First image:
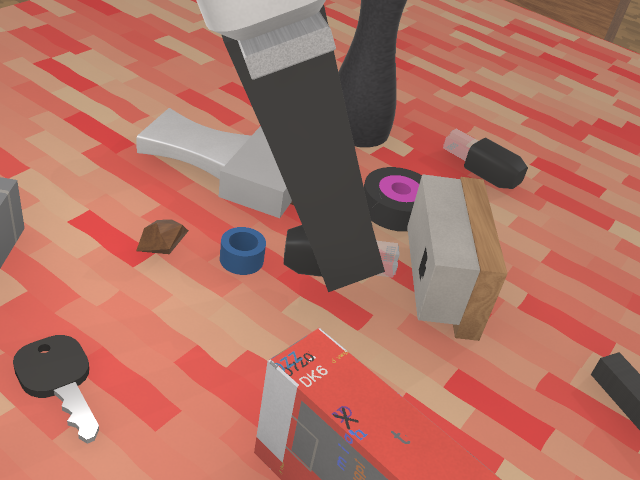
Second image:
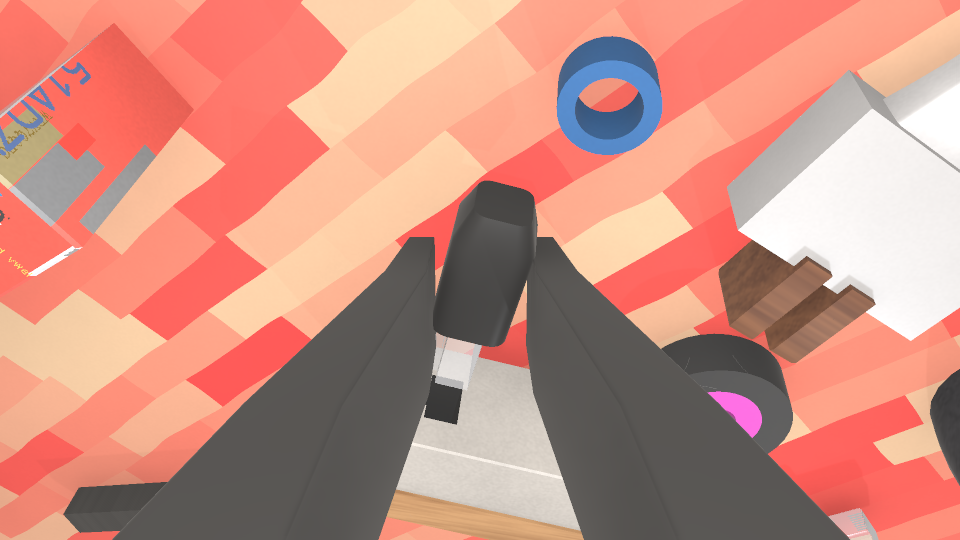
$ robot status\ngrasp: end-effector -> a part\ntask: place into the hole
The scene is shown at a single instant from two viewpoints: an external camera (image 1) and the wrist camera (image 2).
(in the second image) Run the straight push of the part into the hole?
Yes. It's lined up and straight, so guide it straight in.

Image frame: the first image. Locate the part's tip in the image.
[395, 260]

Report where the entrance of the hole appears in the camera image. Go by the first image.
[422, 263]

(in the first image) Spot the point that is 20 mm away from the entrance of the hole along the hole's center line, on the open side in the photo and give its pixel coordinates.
[370, 257]

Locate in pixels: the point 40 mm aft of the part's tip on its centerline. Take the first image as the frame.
[290, 247]

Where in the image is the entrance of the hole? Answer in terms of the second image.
[444, 399]

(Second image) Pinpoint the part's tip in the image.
[454, 366]

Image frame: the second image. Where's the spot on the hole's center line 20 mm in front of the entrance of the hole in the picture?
[464, 333]

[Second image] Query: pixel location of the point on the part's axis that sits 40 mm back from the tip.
[502, 211]

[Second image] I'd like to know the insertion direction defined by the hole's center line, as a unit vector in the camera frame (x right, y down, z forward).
[-0.23, 0.75, 0.63]

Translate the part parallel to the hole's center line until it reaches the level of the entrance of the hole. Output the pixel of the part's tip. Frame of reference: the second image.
[444, 399]

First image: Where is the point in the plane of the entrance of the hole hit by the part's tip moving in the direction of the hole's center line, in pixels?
[423, 263]

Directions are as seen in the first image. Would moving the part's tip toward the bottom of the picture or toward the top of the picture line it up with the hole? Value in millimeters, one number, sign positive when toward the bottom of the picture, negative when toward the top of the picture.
0.0
